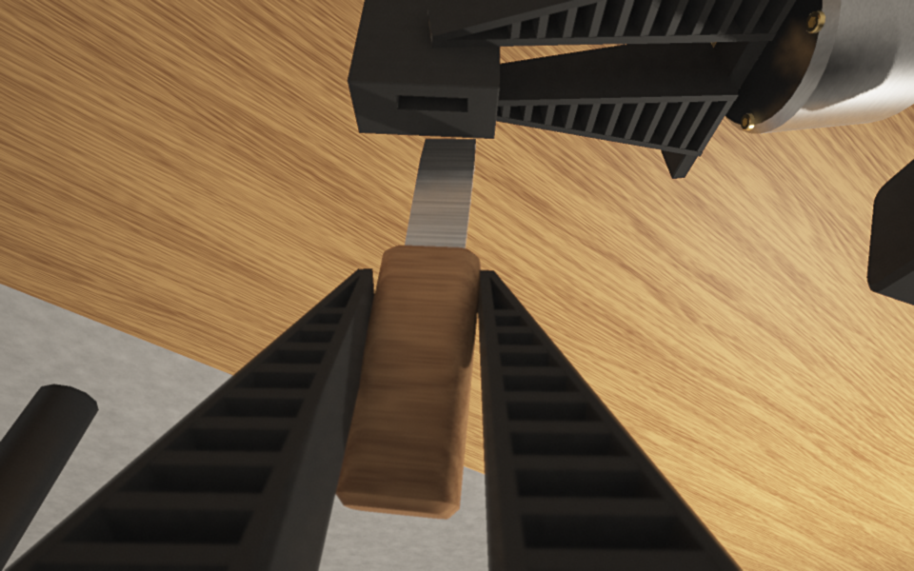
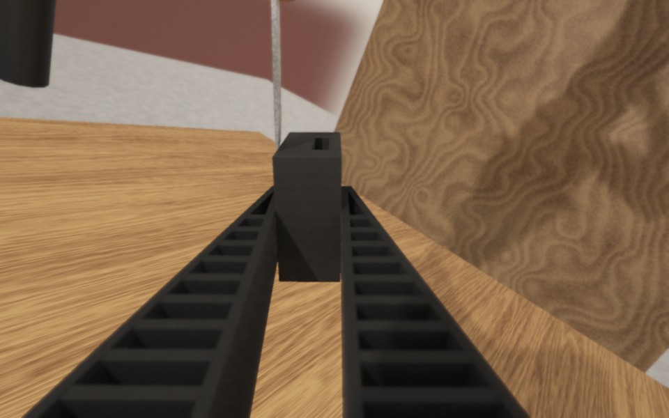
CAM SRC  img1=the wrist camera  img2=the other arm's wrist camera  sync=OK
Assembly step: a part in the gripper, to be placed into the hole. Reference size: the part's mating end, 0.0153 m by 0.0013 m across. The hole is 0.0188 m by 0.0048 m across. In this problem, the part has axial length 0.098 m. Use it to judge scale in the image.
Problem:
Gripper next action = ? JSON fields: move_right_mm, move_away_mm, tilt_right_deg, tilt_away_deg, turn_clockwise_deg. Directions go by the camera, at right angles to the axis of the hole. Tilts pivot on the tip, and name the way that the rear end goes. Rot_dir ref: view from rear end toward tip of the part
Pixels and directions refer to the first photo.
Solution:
{"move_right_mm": -5.9, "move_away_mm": -11.9, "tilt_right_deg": 3, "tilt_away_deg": 1, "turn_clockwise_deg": 5}
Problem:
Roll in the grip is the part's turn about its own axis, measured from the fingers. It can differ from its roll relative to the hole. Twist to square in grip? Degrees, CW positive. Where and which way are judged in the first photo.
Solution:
+5°
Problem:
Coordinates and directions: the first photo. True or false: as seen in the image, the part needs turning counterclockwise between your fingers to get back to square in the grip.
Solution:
False
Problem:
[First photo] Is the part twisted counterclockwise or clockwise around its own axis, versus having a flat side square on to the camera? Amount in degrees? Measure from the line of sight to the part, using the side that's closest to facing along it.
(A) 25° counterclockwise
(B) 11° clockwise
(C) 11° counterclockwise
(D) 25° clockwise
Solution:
C
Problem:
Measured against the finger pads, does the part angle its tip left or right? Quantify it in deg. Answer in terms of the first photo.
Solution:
5° right
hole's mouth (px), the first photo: (432, 103)
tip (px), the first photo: (450, 139)
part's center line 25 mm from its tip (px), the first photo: (440, 210)
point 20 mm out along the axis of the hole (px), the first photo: (426, 163)
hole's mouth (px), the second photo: (321, 143)
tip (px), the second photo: (278, 144)
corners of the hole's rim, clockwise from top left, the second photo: (314, 137), (329, 137), (328, 149), (311, 149)
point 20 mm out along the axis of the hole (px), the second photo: (320, 74)
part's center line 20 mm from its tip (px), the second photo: (277, 72)
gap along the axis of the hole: 0 mm
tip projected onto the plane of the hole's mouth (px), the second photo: (278, 146)
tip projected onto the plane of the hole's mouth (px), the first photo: (450, 138)
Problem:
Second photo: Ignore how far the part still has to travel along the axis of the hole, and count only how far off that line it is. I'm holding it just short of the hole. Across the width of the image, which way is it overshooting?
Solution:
To the left.
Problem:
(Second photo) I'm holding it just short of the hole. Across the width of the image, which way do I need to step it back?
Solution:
To the right.
